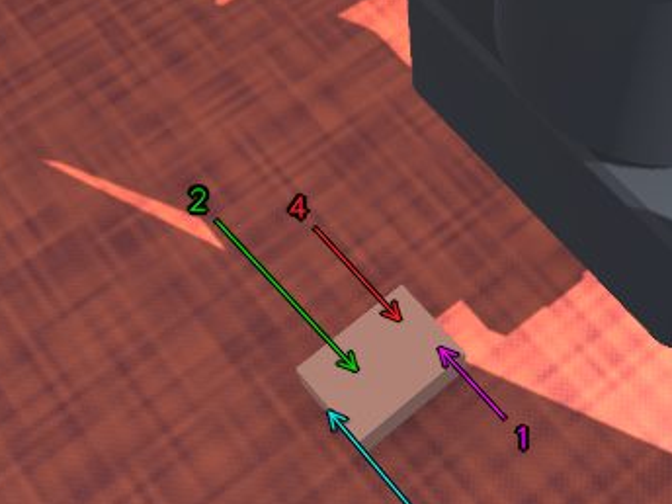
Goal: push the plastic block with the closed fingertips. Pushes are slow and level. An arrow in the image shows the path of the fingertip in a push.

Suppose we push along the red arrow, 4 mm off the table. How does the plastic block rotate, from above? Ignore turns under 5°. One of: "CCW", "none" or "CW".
CW
